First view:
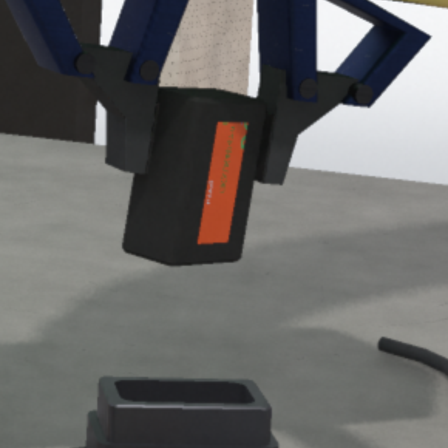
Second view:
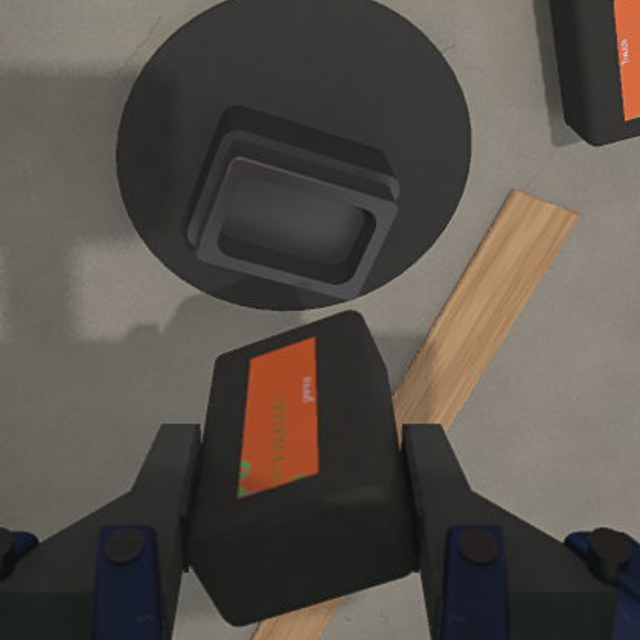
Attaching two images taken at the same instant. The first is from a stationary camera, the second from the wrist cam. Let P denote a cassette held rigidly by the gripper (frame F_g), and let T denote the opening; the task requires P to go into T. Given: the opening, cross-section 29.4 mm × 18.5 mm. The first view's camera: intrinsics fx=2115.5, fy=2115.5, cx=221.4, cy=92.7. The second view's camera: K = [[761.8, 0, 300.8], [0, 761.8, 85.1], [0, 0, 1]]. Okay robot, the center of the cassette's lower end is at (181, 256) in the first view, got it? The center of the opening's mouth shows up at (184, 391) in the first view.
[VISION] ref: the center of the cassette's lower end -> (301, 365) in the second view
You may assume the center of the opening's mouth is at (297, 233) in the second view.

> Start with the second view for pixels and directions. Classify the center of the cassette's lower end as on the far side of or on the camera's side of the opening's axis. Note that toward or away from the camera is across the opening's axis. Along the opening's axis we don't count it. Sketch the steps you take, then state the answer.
The second view: leading end at (301, 365), opening at (297, 233)
The first view: leading end at (181, 256), opening at (184, 391)
Let g be the gap along the axis, d the offset away from the second view's camera, and s the offset to the right in the second view
s ≈ -2.9 mm
In the second view it looks 21.5 mm out along the axis: 0.53 g + 0.85 d + 0.02 s = 21.5
In the first view it looks 29.3 mm out along the axis: 0.97 g + 0.2 d - 0.15 s = 29.3
Solving: g = 28.1 mm, d = 7.8 mm
So: far side

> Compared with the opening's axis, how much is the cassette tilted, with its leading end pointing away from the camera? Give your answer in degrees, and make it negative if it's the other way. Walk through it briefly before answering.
Leading end at (301, 365)
30 mm back along its center line: (301, 517)
If it were straight, that would be at (323, 523)
The difference has a component of 8.3 px towards the camera
At about 5.56 px/mm, that's 8.3 / 5.56 = 1.5 mm
Its tail end leans asin(1.5 / 30) = 3° that way, so its leading end points away from the camera
So: 3

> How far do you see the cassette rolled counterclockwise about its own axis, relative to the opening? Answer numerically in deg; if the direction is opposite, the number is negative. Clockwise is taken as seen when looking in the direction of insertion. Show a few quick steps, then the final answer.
Across its leading end, its midline runs from (234, 388) to (369, 341)
Matched to the opening, that would run from (232, 343) to (369, 386)
So it's rolled about 43° counterclockwise
So: 43

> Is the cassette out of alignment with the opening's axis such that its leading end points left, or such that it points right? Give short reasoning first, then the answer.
Leading end at (301, 365)
30 mm back along its center line: (301, 517)
If it were straight, that would be at (323, 523)
The difference has a component of 20.5 px left
At about 7.65 px/mm, that's 20.5 / 7.65 = 2.7 mm
Its tail end leans asin(2.7 / 30) = 5° that way, so its leading end points right
So: right

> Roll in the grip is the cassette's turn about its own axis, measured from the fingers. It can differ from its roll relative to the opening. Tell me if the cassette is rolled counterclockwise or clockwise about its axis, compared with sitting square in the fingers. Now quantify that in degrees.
23° counterclockwise
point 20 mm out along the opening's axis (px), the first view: (189, 301)
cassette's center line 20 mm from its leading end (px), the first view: (196, 168)
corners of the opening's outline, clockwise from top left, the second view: (242, 172), (382, 214), (347, 288), (211, 252)
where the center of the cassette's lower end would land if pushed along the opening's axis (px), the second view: (288, 268)
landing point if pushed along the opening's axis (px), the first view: (173, 381)

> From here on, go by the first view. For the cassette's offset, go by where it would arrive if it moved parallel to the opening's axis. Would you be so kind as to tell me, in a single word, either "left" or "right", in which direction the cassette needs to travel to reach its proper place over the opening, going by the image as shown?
right
